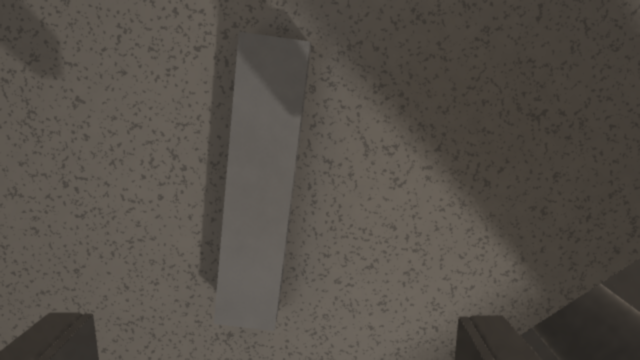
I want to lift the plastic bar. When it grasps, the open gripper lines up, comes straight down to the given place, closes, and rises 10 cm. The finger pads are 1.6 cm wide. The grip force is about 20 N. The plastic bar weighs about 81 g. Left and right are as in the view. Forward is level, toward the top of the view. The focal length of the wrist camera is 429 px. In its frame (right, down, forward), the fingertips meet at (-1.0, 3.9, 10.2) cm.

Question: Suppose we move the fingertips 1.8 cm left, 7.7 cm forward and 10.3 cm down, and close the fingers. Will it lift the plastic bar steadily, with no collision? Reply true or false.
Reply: true

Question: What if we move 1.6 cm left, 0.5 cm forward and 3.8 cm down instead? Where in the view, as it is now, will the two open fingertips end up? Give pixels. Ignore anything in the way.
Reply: (107, 258) and (371, 260)

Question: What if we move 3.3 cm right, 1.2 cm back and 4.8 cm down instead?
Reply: (263, 291) and (502, 293)
